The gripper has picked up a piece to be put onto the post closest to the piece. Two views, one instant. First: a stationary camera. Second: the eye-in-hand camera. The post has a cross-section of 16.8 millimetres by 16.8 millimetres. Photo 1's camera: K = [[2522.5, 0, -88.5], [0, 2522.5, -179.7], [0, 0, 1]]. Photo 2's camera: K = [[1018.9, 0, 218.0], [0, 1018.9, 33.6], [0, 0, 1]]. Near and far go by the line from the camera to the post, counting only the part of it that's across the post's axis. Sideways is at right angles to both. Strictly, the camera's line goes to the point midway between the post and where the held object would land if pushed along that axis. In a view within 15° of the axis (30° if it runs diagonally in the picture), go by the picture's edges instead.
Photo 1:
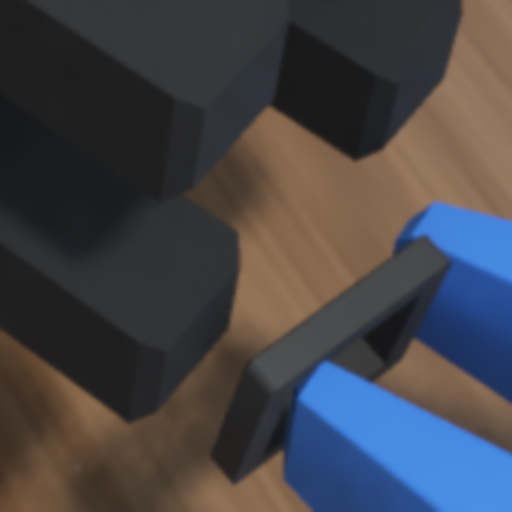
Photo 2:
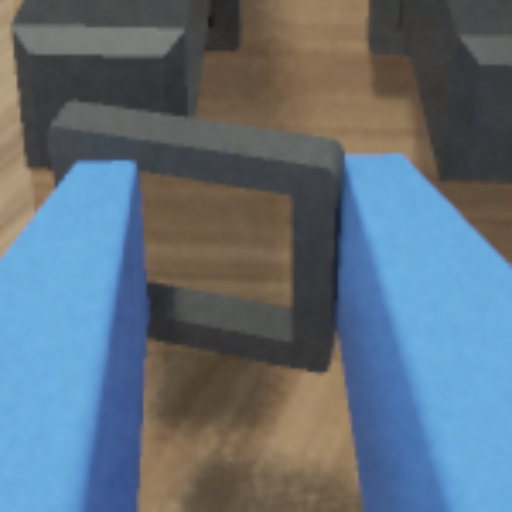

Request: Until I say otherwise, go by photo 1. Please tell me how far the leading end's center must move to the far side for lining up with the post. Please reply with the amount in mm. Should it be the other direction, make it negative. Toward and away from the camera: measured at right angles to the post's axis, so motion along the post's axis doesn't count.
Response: -11
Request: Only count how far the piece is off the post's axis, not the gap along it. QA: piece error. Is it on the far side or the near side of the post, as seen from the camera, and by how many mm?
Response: Far side, 11 mm
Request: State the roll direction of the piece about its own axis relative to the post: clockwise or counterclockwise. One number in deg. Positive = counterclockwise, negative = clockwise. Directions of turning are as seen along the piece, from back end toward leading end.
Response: 1.2
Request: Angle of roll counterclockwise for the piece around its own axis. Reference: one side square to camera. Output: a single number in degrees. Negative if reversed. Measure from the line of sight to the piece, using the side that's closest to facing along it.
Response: -24.6
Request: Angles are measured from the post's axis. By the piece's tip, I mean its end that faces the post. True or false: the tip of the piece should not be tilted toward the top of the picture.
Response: True
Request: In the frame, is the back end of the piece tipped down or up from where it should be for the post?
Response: down
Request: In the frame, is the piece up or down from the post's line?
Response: It's up from the line in the frame.
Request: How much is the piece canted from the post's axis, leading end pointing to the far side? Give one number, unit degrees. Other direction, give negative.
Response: 0.7
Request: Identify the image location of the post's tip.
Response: (198, 339)
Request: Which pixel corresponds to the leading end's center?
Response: (315, 346)
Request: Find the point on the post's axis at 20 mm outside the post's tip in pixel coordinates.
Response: (361, 455)
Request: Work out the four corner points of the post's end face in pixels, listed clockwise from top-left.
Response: (241, 265), (228, 328), (156, 412), (166, 351)
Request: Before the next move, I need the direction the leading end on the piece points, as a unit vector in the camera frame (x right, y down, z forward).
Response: [-0.60, -0.67, 0.44]
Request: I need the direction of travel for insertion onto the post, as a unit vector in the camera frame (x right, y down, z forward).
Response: [-0.76, -0.49, 0.42]
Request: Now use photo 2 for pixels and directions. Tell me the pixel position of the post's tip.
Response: (99, 112)
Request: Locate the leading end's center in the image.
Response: (205, 224)
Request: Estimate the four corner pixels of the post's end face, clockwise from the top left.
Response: (28, 53), (163, 56), (166, 168), (39, 164)
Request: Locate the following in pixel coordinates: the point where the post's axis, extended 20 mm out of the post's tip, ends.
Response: (60, 246)
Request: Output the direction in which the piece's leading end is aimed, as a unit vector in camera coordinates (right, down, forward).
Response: [0.27, -0.54, 0.80]
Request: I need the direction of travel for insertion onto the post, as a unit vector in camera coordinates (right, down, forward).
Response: [0.05, -0.47, 0.88]
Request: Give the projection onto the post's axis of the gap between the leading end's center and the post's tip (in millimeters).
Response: 8 mm
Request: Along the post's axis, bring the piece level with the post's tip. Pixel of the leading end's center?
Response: (210, 173)
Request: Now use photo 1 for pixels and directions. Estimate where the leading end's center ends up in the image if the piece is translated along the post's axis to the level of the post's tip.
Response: (252, 303)
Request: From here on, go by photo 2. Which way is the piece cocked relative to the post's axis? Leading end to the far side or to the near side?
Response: Near side
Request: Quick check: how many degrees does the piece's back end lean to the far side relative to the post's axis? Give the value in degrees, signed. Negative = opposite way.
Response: 8.2
